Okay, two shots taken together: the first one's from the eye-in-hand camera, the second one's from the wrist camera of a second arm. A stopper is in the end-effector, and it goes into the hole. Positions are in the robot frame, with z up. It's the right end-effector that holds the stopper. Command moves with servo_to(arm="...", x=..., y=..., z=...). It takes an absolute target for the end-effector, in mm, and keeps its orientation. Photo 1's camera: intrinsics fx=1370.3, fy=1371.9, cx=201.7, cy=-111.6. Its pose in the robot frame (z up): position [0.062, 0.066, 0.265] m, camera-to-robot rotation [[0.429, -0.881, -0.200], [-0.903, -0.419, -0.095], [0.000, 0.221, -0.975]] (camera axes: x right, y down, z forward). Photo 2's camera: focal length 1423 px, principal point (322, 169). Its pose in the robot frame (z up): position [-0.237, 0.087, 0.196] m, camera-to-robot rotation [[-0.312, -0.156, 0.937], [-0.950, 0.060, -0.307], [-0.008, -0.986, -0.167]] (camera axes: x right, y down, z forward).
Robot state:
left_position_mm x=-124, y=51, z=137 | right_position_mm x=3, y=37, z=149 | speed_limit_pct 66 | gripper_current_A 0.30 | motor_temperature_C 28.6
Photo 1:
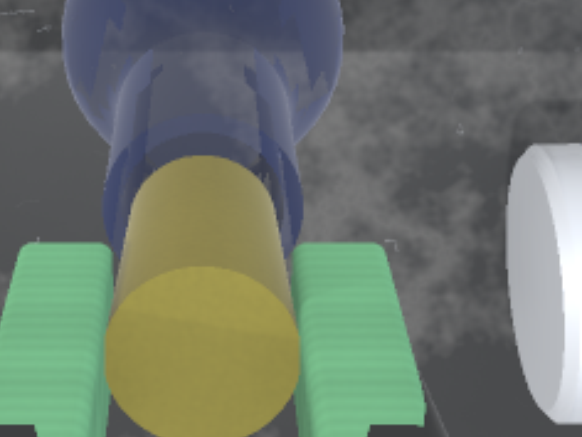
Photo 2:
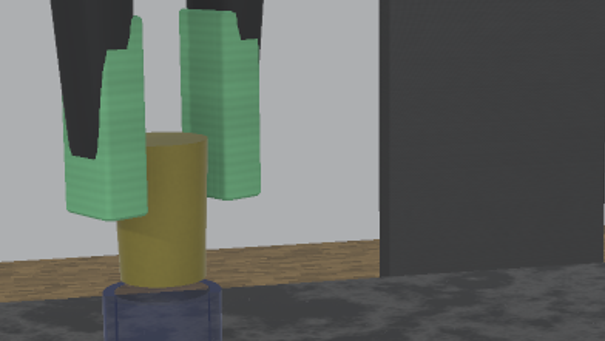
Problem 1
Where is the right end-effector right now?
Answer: x=3, y=37, z=149
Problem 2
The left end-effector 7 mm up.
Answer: servo_to(arm="left", x=-124, y=51, z=144)
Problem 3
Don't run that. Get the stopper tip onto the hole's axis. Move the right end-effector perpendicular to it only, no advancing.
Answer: servo_to(arm="right", x=3, y=37, z=149)
